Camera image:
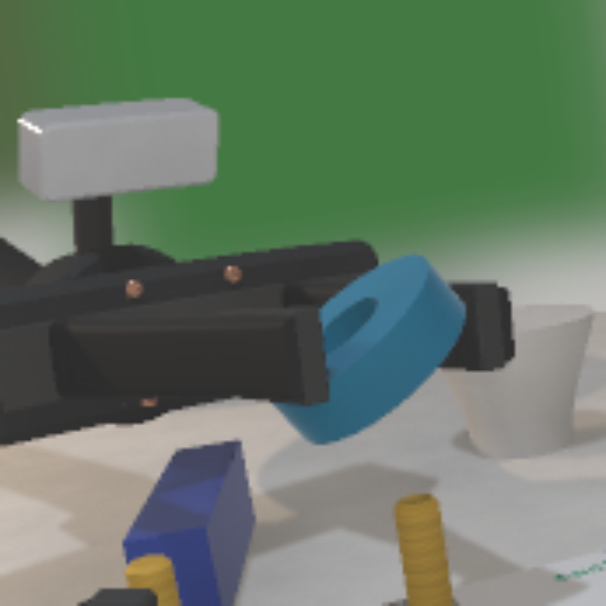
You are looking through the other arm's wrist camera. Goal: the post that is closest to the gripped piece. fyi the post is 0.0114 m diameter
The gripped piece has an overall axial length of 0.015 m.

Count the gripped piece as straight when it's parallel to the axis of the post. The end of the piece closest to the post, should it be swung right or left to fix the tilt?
It should be swung left.
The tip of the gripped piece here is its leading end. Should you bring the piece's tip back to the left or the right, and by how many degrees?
The left, 30°
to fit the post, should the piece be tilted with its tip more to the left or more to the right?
left
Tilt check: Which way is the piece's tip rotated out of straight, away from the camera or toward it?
The tip is rotated 14° away from the camera.
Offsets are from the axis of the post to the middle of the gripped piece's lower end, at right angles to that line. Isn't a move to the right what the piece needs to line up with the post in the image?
Yes
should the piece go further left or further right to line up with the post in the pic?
further right
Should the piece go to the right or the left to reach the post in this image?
The right
